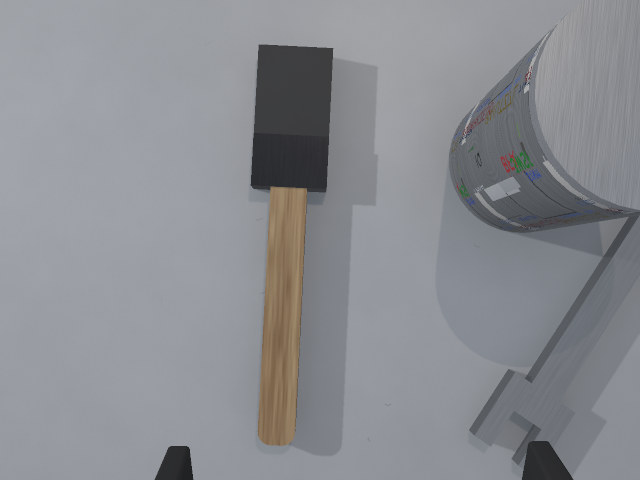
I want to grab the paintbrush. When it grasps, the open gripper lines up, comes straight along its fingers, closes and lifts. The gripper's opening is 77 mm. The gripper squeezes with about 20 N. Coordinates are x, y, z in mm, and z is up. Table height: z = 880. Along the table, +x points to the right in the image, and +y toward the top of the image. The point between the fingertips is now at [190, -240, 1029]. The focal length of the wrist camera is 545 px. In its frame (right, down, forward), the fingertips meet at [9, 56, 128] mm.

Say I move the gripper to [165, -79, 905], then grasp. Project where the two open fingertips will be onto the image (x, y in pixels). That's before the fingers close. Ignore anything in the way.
[201, 32] and [364, 31]

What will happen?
The fingers miss it, and close on air.

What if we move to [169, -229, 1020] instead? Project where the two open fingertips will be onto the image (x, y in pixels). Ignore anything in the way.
[118, 424] and [425, 420]

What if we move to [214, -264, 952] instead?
[301, 467] and [507, 464]

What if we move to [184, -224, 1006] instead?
[189, 389] and [466, 386]
